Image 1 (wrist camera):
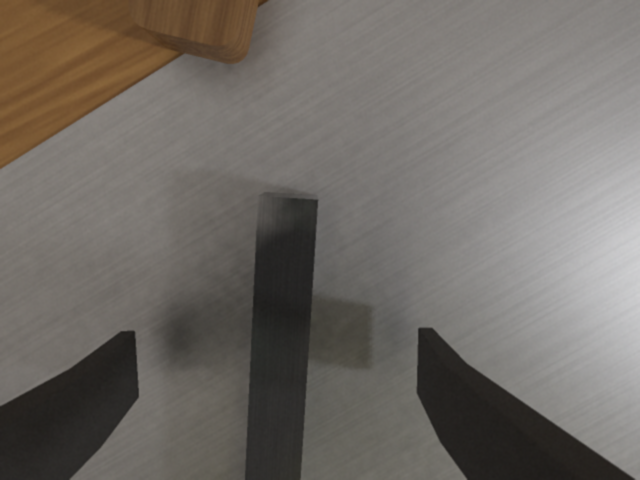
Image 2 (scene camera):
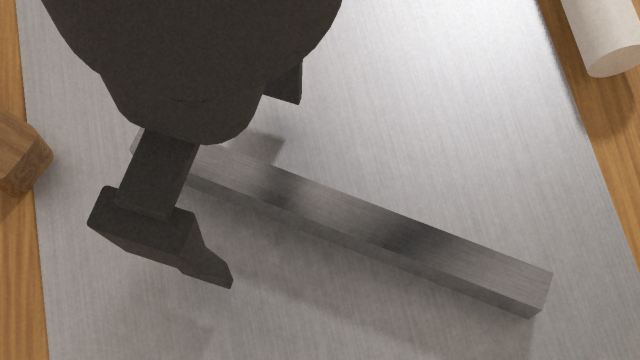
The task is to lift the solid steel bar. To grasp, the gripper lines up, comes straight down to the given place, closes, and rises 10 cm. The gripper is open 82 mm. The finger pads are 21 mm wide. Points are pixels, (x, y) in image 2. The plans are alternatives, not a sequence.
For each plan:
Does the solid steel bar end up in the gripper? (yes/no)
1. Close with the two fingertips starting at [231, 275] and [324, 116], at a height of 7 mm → yes
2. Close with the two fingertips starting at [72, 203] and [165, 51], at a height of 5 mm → no
